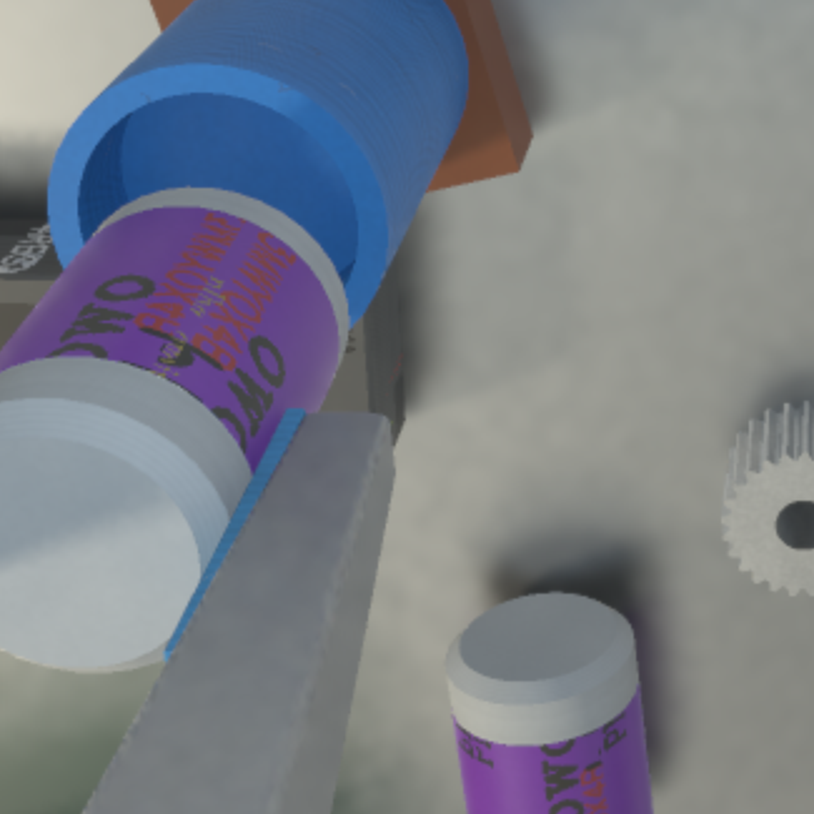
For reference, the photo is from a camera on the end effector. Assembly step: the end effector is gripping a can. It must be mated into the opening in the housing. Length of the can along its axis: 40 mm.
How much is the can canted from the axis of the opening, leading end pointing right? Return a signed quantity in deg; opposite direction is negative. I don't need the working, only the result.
1

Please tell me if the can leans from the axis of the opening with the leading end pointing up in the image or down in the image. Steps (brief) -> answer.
Leading end at (219, 299)
30 mm back along its center line: (106, 481)
If it were straight, that would be at (111, 463)
The difference has a component of 18.3 px down in the image
At about 11.74 px/mm, that's 18.3 / 11.74 = 1.6 mm
Its back end leans asin(1.6 / 30) = 3° that way, so its leading end points up in the image
=> up

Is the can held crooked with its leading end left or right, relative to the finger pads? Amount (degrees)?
0°

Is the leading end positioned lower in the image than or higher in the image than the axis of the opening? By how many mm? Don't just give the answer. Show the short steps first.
Leading end at (219, 299), opening at (218, 223)
Gap along the axis ≈ 6.9 mm
Pushed straight in, it lands at (240, 268)
Its miss has a component of 45.5 px down in the image
Scale that way ≈ 10.11 px/mm
Offset = 45.5 / 10.11 = 4.5 mm
=> lower, 4.5 mm
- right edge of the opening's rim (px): (357, 221)
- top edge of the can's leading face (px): (203, 198)
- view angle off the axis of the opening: 27°
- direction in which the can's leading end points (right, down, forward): [-0.02, -0.43, 0.90]
